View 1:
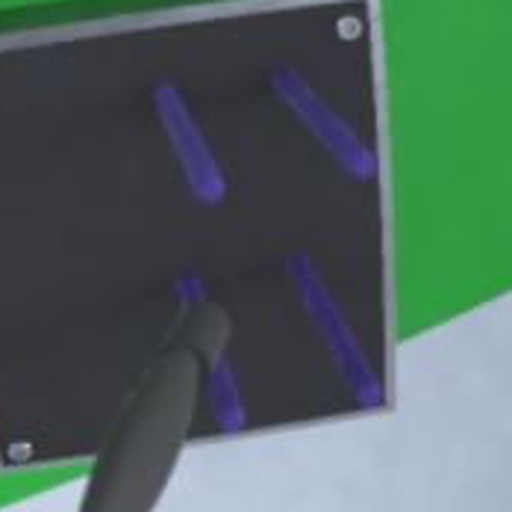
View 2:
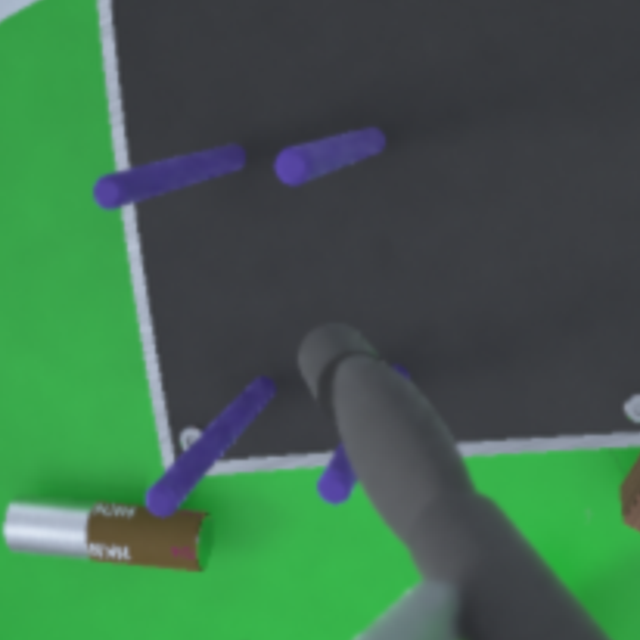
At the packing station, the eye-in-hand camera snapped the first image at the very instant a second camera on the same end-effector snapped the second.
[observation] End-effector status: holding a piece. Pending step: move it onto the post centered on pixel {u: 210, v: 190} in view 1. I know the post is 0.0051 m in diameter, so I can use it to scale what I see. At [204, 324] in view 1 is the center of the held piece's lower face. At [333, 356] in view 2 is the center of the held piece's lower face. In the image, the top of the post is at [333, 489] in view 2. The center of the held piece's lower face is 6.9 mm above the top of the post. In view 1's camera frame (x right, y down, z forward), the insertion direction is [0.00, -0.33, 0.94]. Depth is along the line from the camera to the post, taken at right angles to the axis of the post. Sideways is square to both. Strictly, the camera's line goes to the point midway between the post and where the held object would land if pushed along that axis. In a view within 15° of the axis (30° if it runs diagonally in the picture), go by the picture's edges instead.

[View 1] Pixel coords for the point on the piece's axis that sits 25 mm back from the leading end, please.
[167, 398]
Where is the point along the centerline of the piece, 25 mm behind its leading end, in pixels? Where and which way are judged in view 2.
[370, 411]
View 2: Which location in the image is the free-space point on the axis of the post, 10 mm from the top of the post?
[318, 516]
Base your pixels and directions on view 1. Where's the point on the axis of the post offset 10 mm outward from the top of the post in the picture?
[220, 212]
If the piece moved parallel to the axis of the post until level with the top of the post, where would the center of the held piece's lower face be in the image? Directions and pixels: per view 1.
[198, 306]
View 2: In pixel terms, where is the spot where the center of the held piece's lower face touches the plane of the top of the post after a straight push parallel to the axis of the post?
[343, 344]
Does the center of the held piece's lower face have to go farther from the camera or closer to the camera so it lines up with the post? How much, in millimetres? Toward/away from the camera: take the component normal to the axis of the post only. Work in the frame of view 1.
19.1 mm closer
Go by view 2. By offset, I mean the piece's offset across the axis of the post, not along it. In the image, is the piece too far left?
No
